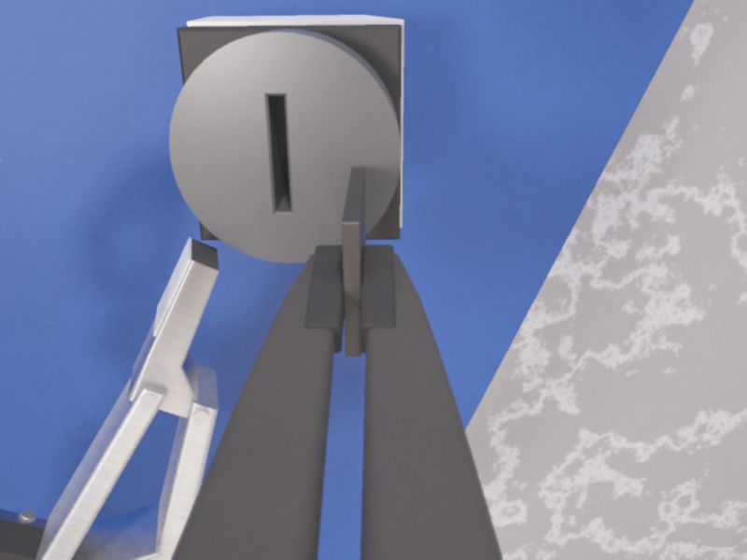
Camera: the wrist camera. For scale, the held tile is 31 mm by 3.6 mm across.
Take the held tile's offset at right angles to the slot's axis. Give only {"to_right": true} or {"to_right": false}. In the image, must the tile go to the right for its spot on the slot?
{"to_right": false}

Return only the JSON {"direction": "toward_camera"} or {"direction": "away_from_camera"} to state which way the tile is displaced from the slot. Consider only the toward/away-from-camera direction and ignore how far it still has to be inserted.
{"direction": "away_from_camera"}
